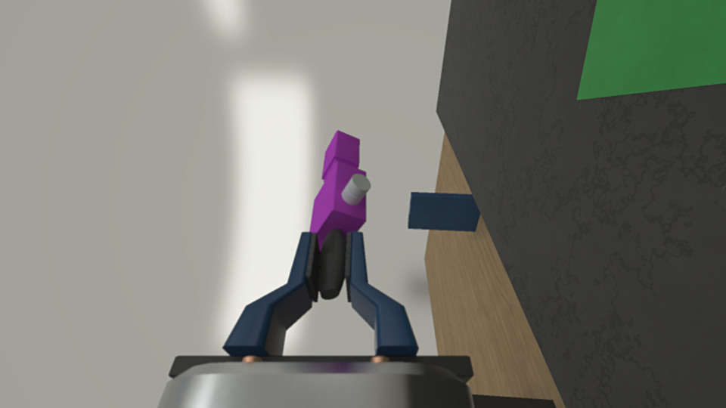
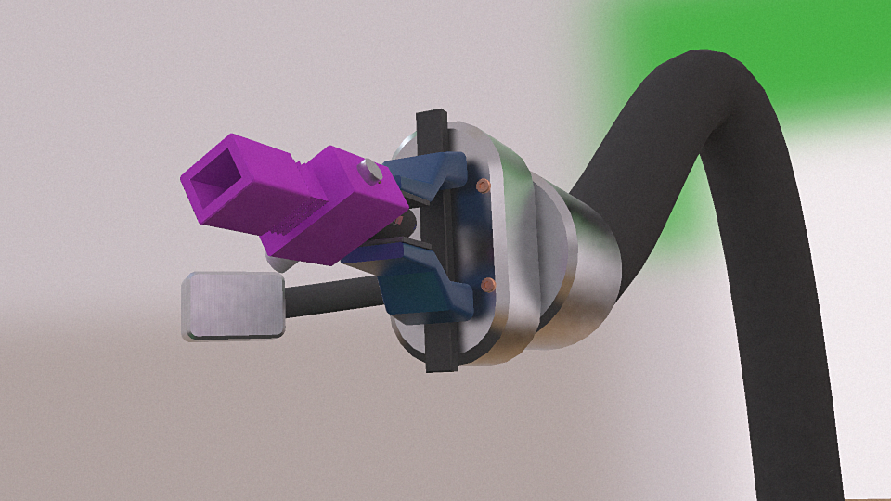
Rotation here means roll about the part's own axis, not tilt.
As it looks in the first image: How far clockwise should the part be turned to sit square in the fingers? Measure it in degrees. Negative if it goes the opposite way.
-27
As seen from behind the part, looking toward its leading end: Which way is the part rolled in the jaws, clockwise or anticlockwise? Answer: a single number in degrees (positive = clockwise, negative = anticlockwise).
27
